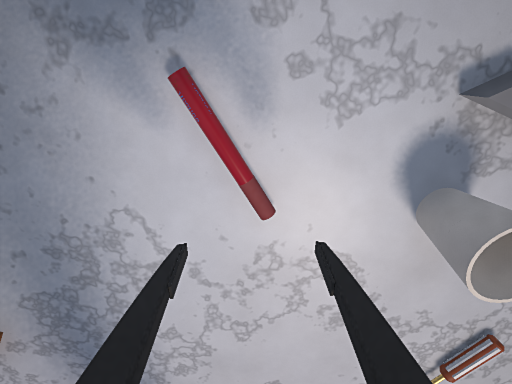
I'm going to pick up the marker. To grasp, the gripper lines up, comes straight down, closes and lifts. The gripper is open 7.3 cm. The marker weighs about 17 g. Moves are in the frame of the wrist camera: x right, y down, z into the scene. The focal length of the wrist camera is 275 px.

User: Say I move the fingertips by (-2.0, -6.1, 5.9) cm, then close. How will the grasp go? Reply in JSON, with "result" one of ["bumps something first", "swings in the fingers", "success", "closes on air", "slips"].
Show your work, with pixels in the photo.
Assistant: Open fingertips: (180, 155) and (273, 154)
Their height above the table: 2.2 cm
Way in: clear.
Between the pads: nothing. They close 0.6 cm short of it.
Answer: {"result": "closes on air"}
